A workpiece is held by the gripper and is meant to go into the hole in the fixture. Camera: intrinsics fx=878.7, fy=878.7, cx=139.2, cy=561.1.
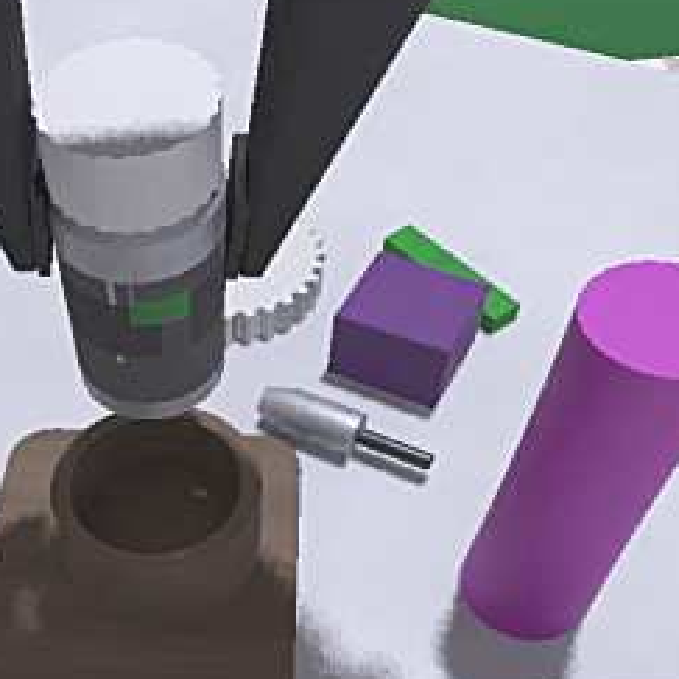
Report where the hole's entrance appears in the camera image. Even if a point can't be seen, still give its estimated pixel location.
[154, 481]
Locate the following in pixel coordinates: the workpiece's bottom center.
[152, 368]
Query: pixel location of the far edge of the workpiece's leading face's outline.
[146, 323]
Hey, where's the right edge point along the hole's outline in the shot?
[240, 471]
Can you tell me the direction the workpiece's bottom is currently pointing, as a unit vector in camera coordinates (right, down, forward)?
[0.08, 0.47, 0.88]
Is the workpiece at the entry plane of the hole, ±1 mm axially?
No
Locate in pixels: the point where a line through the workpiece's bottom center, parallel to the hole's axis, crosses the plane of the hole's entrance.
[159, 432]
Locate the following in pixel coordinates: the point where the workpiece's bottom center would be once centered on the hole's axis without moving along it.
[146, 419]
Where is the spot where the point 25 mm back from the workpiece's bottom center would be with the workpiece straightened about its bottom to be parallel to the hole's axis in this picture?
[140, 260]
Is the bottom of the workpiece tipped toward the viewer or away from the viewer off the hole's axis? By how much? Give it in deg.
4° away
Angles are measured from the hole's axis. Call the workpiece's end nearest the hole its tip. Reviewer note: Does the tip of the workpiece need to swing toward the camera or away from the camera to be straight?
The tip needs to swing 4° toward the camera.
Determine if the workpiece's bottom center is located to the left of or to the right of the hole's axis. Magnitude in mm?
2 mm right
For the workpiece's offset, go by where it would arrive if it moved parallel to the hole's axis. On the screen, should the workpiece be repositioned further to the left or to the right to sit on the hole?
It should be repositioned further to the left.
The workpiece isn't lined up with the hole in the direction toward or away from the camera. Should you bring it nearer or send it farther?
Nearer
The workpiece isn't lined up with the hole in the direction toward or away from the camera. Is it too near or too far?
Too far
